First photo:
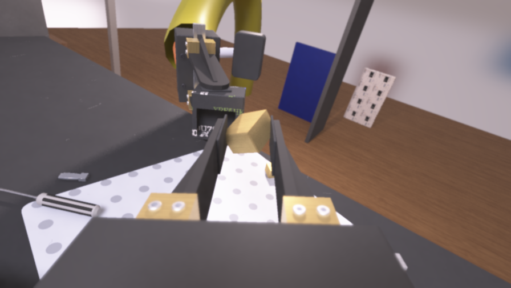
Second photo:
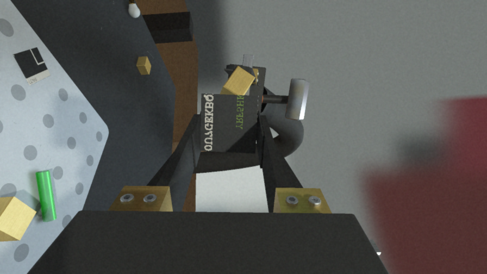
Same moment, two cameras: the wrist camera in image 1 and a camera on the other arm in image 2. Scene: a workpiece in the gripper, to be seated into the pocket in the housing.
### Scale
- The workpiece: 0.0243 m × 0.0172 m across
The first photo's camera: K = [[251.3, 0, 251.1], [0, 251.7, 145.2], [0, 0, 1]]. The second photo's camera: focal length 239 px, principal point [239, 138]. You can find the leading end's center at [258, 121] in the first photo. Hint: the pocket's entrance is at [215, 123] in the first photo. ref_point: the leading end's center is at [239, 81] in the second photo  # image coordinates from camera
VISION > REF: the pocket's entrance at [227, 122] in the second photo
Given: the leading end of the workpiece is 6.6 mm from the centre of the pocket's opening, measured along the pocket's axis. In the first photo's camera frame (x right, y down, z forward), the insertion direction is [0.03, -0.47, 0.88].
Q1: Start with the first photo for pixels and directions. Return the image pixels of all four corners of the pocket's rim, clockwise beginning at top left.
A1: [196, 108], [235, 111], [234, 138], [196, 135]
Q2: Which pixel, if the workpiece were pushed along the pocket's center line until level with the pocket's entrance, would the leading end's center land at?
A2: [258, 117]
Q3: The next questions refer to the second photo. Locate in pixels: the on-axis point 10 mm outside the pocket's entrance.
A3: [228, 121]
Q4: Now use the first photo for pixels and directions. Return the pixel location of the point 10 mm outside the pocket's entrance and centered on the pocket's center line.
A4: [213, 129]
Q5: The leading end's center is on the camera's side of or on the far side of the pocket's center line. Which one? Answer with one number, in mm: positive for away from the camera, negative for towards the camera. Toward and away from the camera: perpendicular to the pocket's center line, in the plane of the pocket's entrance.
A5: -12
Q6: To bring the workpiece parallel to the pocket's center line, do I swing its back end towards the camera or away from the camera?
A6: towards
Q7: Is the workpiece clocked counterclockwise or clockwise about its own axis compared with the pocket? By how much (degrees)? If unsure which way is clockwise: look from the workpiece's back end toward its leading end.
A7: counterclockwise, 30°
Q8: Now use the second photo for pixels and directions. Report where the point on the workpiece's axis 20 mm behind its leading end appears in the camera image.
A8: [233, 93]
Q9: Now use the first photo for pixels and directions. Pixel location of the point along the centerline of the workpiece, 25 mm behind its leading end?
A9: [241, 141]
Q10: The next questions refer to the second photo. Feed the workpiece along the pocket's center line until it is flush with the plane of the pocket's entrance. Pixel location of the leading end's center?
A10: [239, 80]
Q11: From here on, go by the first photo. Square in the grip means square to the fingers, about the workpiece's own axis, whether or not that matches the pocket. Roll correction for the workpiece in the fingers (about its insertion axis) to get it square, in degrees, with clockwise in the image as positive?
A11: 30°
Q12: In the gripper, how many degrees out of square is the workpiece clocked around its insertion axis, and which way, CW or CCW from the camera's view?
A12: 30° CCW
